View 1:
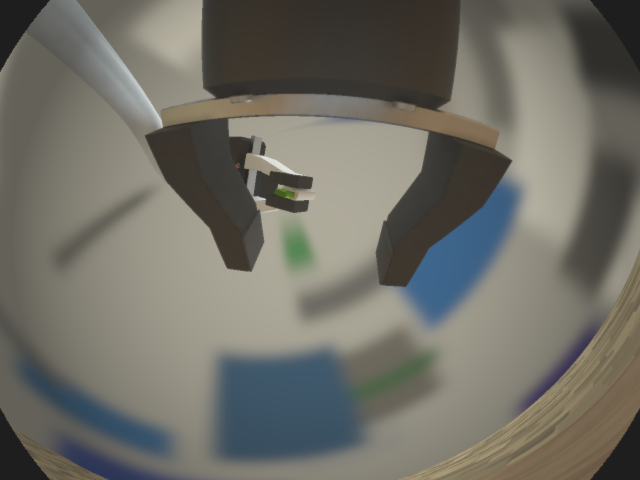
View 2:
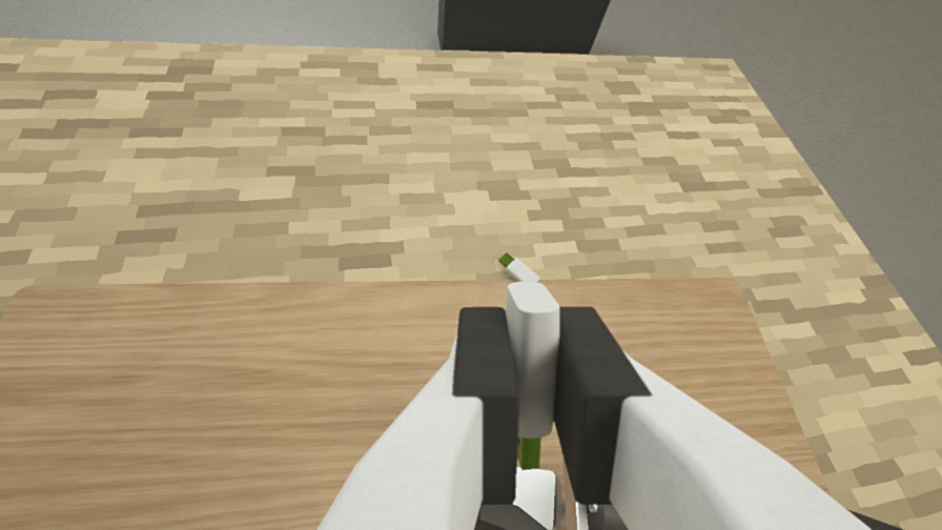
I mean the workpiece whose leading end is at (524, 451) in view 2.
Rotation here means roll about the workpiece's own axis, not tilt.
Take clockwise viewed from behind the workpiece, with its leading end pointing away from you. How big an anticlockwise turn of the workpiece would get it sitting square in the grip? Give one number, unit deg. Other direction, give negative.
-6.3
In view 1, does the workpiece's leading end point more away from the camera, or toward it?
Toward
